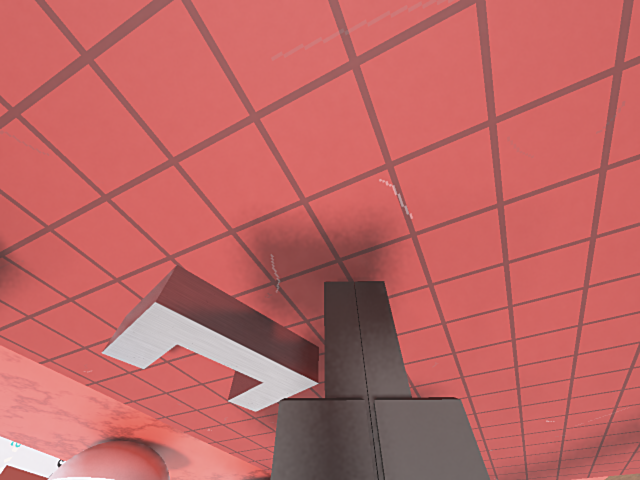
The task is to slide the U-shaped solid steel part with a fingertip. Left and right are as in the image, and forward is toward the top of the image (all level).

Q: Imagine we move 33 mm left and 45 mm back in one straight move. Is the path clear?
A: No

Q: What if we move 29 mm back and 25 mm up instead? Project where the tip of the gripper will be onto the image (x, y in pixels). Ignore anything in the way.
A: (352, 396)

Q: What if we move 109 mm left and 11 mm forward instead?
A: (54, 274)

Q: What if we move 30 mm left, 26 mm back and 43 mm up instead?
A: (263, 452)

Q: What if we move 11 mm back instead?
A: (350, 313)

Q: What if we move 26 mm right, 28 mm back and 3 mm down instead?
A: (405, 330)
